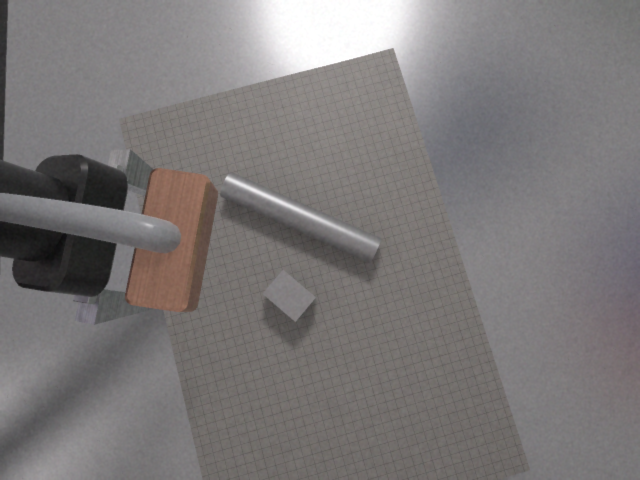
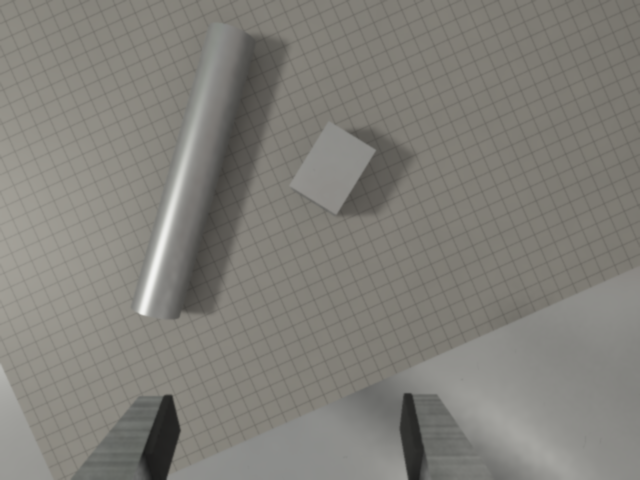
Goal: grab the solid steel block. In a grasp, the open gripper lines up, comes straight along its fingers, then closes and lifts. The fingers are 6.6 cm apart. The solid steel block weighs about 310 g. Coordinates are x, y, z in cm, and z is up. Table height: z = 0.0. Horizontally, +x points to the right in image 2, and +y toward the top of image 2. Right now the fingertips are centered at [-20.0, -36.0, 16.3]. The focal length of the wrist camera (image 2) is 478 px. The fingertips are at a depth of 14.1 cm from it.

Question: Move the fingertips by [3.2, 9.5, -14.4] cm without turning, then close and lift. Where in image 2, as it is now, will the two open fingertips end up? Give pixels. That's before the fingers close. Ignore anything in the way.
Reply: [304, 162] and [415, 161]

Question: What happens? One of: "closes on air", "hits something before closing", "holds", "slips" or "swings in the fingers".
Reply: hits something before closing

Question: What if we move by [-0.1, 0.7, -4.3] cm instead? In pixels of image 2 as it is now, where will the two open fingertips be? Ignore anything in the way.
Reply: [209, 351] and [380, 350]

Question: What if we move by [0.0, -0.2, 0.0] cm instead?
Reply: [177, 417] and [401, 416]
